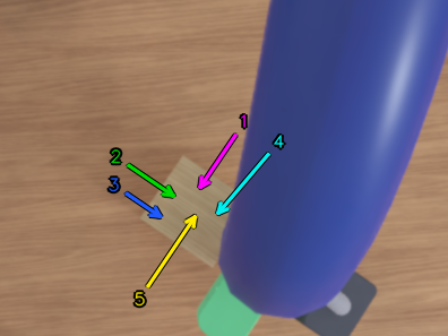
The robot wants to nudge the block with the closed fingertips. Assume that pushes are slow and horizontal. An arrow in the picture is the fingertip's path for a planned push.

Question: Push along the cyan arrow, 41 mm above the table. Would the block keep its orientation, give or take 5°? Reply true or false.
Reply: false
